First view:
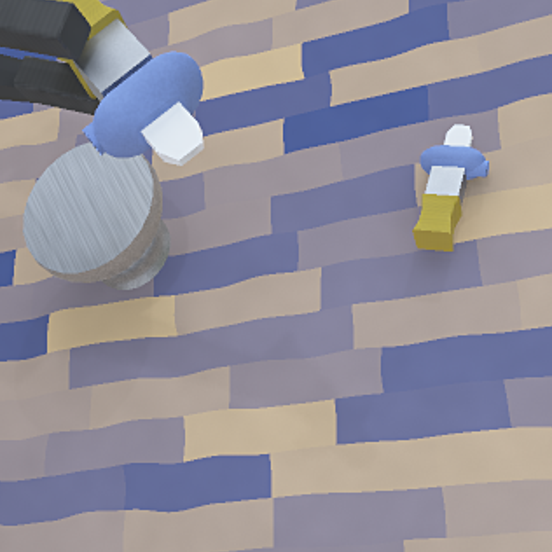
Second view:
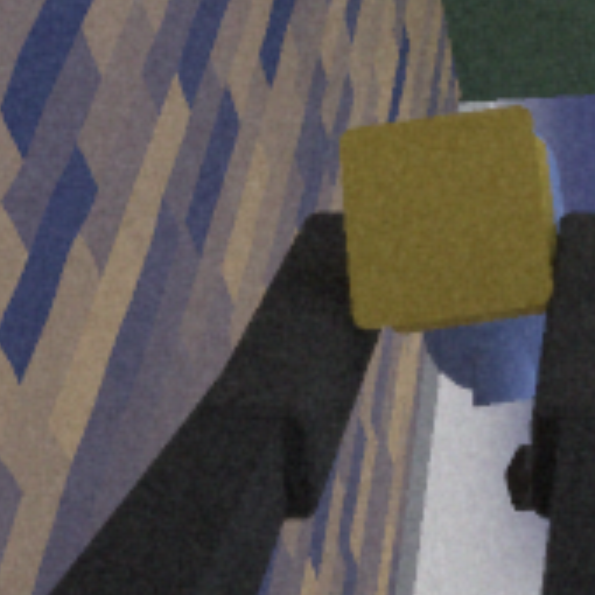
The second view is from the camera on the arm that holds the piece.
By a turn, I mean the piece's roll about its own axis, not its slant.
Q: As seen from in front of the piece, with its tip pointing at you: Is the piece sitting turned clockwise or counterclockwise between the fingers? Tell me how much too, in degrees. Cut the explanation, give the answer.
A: 8° clockwise
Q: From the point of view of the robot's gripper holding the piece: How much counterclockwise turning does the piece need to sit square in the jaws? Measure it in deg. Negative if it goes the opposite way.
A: -8
